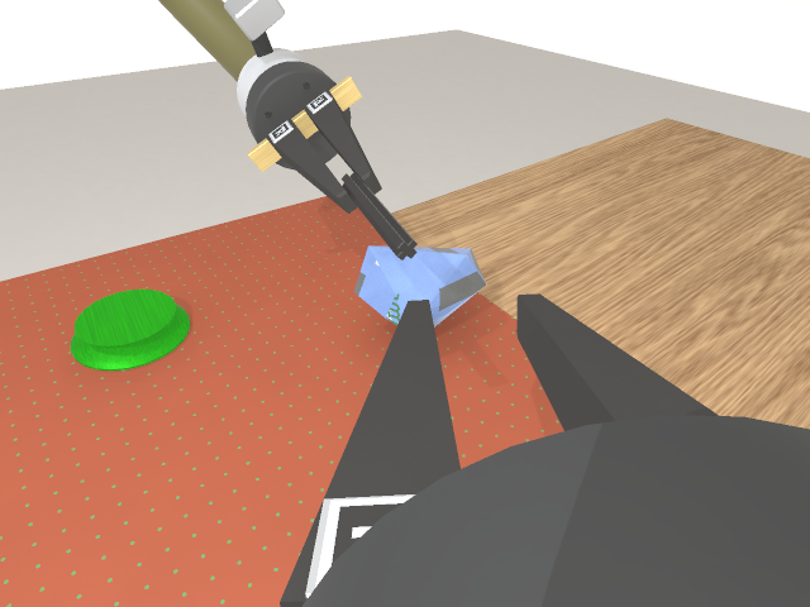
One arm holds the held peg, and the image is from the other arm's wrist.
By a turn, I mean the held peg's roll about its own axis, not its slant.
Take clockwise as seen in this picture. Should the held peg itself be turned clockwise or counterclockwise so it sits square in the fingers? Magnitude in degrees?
clockwise, 14°

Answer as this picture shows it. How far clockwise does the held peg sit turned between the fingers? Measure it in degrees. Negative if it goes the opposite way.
-14

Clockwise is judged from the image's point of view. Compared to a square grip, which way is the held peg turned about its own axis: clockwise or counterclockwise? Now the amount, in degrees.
counterclockwise, 14°
